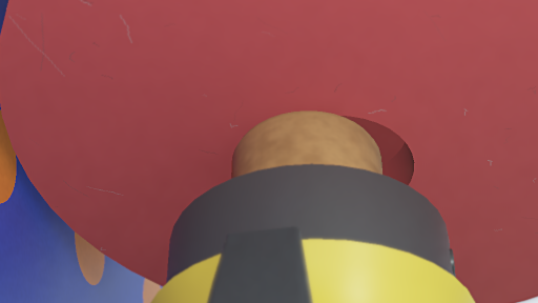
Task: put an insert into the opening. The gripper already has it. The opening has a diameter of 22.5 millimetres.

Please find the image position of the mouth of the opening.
(330, 172)
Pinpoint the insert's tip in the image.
(306, 159)
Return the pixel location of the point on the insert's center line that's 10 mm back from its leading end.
(307, 220)
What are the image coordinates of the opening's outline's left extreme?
(247, 175)
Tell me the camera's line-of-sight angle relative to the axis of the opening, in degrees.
51°
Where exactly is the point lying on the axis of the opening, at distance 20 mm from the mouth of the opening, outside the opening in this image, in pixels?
(336, 299)
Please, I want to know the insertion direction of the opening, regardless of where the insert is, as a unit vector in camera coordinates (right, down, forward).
[0.00, -0.82, 0.57]
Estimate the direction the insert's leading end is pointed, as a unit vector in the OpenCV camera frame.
[0.00, -0.82, 0.57]
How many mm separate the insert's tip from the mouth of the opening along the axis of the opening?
0.2 mm
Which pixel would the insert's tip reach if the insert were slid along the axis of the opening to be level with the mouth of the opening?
(306, 158)
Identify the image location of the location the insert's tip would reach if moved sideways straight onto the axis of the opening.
(330, 173)
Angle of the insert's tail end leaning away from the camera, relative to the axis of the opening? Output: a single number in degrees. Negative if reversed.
0
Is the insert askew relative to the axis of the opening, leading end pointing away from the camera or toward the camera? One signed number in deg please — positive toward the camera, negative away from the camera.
0
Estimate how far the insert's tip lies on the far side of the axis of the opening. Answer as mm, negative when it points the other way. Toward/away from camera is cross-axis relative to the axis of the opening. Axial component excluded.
-3.1
